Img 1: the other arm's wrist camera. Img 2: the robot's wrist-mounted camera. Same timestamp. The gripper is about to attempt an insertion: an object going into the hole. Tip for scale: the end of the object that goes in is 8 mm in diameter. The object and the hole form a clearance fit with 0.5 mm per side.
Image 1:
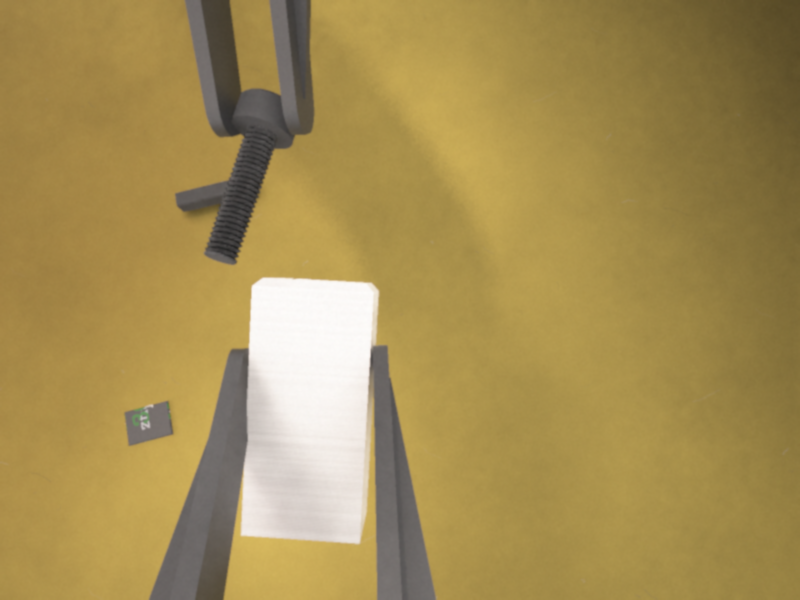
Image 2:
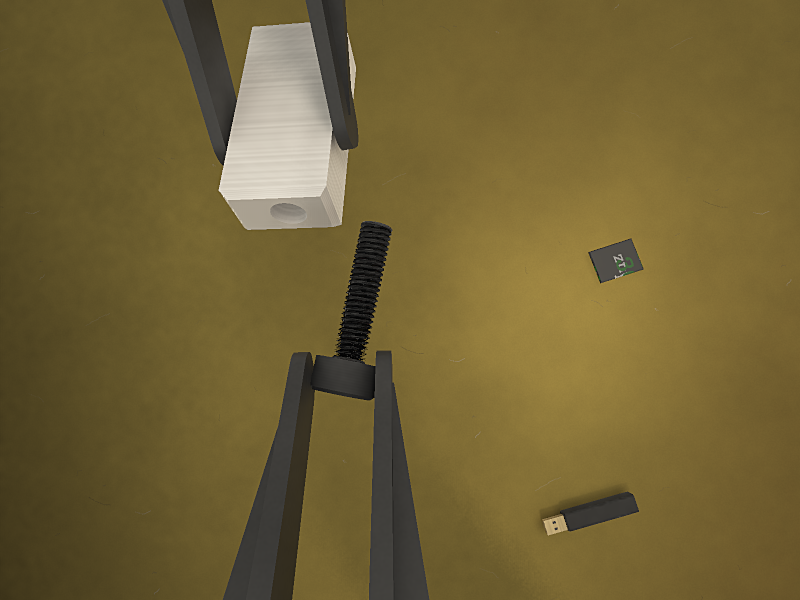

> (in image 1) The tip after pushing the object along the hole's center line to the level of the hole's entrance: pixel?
(219, 274)
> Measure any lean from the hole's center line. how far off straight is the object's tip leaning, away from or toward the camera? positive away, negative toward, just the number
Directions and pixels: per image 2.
-17°
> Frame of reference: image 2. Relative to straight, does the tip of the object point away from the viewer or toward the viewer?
toward
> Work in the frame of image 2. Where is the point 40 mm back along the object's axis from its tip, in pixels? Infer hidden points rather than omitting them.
(342, 390)
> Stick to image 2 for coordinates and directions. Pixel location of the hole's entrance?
(288, 213)
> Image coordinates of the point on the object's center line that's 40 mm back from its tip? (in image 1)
(270, 108)
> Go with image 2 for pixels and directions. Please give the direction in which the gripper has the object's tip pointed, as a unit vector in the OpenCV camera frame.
[0.19, -0.97, 0.15]
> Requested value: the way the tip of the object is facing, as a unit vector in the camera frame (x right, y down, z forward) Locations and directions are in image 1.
[-0.25, 0.95, -0.20]
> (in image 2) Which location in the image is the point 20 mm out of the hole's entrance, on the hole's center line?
(278, 286)
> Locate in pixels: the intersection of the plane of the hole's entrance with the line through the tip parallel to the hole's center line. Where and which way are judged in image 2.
(377, 213)
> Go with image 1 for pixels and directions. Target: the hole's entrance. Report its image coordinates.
(312, 280)
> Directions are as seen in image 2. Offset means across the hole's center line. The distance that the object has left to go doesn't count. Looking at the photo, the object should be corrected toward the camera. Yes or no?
No
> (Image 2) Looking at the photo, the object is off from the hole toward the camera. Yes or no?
Yes
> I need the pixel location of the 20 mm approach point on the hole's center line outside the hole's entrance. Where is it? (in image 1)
(316, 192)
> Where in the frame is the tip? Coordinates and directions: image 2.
(376, 226)
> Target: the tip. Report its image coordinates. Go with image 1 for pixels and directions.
(219, 259)
